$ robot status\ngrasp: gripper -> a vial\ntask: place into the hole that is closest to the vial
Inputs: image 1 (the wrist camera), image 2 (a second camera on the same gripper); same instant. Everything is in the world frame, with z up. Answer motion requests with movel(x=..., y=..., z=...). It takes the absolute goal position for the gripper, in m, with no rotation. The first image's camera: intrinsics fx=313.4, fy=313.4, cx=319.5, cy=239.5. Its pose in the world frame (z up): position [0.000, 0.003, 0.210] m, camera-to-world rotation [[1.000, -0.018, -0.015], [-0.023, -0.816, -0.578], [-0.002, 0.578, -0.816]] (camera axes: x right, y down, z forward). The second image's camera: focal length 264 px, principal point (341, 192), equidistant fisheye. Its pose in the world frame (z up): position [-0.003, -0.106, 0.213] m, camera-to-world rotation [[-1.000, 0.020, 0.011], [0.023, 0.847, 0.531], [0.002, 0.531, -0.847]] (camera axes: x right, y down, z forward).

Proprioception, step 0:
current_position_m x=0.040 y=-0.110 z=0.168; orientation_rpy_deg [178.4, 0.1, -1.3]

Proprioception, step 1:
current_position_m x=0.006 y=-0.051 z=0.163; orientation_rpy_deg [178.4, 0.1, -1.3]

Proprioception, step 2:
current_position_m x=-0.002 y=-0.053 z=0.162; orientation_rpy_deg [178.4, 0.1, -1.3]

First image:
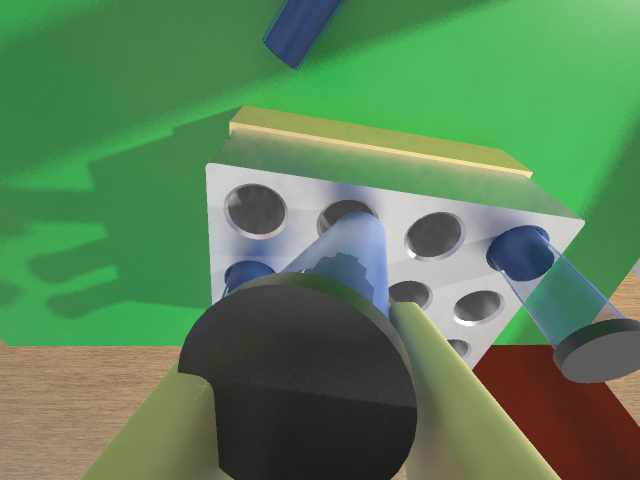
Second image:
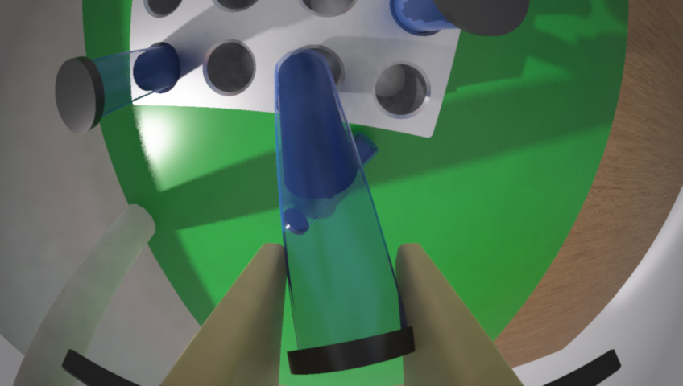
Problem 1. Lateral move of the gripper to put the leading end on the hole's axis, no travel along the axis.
movel(x=-0.007, y=-0.050, z=0.162)

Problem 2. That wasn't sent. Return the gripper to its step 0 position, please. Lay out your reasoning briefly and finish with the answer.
Now at x=-0.002 y=-0.053 z=0.162
Move by x=0.042 y=-0.057 z=0.006
x: -0.002 + 0.042 = 0.040
y: -0.053 - 0.057 = -0.110
z: 0.162 + 0.006 = 0.168
Answer: movel(x=0.040, y=-0.110, z=0.168)
